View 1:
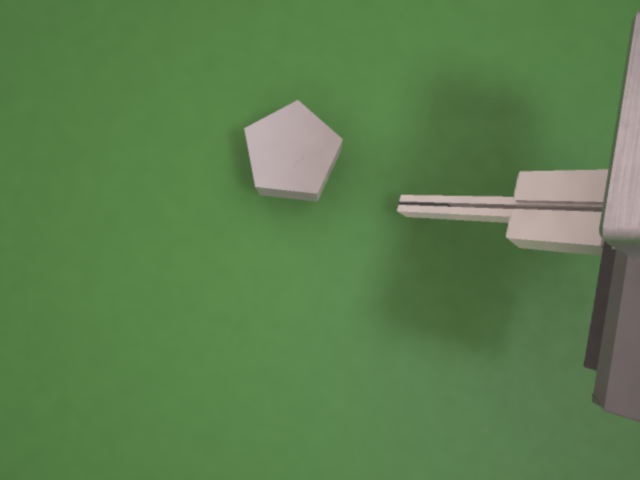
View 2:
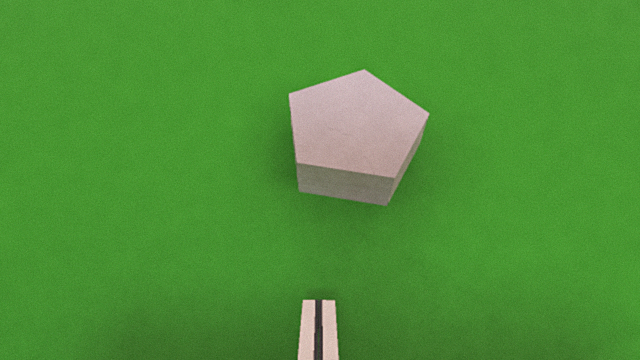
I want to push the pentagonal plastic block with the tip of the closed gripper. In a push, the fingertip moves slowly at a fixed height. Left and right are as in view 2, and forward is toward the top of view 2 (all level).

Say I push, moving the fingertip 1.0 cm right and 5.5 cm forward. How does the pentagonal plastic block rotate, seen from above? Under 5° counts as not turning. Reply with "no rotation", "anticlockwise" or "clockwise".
no rotation
